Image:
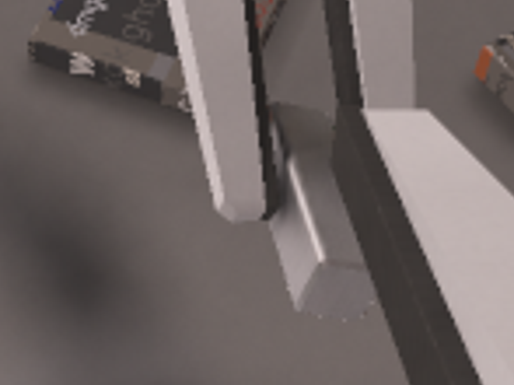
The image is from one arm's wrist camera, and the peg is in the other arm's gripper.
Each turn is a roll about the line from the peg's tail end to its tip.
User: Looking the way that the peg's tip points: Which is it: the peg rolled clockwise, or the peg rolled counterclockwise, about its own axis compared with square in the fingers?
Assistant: counterclockwise
